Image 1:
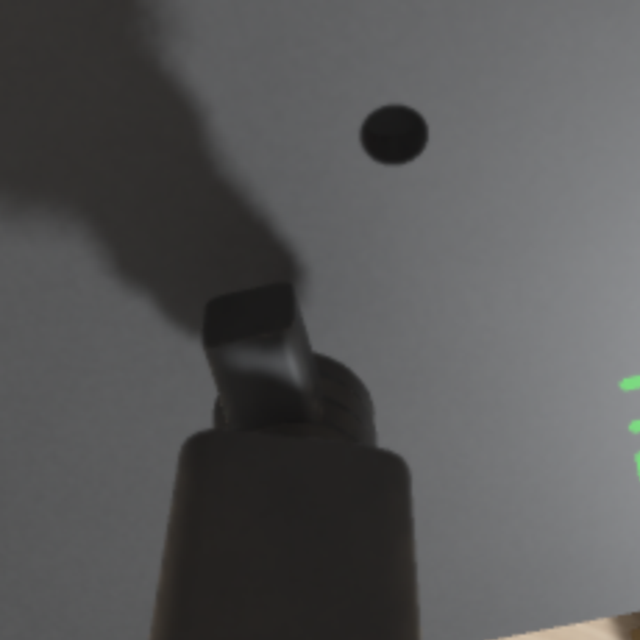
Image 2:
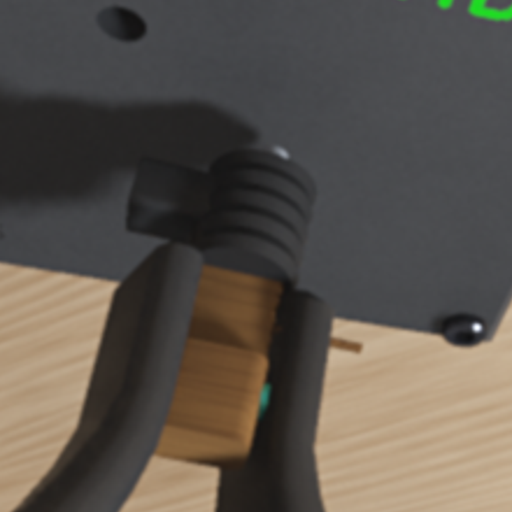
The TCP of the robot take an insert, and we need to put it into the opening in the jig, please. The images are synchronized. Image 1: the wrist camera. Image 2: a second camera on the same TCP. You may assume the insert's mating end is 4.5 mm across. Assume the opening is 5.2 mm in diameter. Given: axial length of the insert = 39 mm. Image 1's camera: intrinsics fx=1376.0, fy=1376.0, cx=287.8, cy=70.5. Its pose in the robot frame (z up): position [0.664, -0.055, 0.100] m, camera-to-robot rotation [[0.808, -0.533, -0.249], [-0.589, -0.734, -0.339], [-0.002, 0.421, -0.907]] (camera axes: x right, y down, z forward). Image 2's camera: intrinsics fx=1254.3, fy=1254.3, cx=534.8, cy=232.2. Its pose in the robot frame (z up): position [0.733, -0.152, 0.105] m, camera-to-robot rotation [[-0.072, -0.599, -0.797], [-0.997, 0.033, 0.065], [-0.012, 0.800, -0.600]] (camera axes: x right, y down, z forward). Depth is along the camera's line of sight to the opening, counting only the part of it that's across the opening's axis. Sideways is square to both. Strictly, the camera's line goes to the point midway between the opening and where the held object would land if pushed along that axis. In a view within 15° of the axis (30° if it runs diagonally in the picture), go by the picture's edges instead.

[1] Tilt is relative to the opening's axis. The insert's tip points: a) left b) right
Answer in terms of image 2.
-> b
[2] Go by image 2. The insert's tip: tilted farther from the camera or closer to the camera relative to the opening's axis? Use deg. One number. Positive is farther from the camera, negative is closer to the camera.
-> 1
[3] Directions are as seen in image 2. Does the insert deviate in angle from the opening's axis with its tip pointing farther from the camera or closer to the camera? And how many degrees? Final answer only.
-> Farther, 1°
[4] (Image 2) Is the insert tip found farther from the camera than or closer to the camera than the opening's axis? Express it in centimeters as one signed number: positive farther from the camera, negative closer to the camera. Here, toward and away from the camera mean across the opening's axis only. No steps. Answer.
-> 1.16
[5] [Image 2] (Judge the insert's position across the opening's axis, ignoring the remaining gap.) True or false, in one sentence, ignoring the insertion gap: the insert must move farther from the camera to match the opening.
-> False, it must not move farther from the camera.
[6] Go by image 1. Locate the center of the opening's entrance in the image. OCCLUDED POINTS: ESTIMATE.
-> [393, 135]
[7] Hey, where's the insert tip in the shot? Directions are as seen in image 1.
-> [293, 384]
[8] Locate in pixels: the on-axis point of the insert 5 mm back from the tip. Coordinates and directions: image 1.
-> [293, 422]
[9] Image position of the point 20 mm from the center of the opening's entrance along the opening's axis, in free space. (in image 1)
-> [415, 281]
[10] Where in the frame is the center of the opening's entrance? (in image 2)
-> [121, 24]
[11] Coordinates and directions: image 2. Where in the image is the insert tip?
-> [269, 156]
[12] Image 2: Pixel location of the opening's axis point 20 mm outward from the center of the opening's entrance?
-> [78, 167]
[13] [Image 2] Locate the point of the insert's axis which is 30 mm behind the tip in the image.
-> [215, 373]
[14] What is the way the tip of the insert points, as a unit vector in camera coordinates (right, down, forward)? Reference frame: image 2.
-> [0.05, -0.78, 0.63]
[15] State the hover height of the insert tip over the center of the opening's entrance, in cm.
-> 0.36 cm
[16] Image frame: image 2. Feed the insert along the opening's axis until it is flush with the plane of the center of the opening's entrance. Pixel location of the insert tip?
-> [274, 133]
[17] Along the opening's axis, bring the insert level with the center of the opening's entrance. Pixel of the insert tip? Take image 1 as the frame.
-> [293, 357]
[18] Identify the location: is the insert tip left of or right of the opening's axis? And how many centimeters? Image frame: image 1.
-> Left, 0.91 cm
